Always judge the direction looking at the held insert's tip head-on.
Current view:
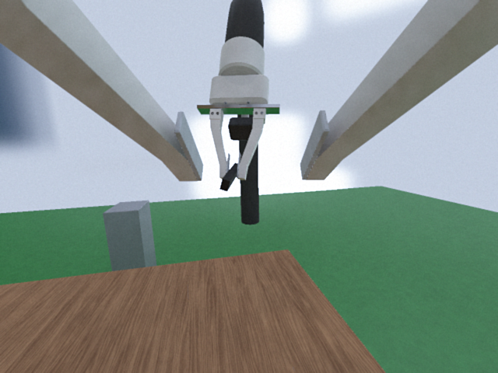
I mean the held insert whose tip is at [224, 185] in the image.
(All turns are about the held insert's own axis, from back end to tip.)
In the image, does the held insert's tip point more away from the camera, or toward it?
Toward
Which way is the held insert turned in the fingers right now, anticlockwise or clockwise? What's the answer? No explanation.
Clockwise
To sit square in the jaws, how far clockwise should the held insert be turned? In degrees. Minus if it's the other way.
-17
